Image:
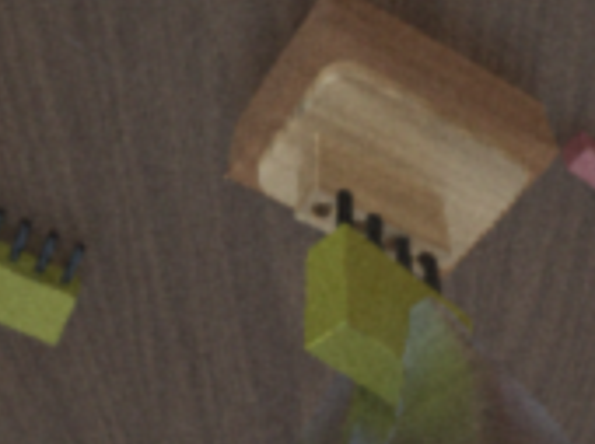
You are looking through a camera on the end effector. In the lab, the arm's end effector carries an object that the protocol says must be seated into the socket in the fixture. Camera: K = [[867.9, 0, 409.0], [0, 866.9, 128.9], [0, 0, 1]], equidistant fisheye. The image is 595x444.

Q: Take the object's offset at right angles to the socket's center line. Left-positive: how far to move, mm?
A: 2.6 mm
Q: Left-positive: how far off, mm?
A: -2.6 mm
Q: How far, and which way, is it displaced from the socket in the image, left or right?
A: 2.6 mm right
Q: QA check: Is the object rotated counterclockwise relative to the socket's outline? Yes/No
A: No
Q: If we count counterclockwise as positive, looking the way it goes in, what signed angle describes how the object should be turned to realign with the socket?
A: 14°
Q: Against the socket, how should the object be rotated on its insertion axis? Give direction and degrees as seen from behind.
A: Anticlockwise 14°
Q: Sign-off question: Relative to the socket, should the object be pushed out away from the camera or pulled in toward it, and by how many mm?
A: Out away from the camera, 3.2 mm
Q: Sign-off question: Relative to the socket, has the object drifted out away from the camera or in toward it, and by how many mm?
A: In toward the camera, 3.2 mm
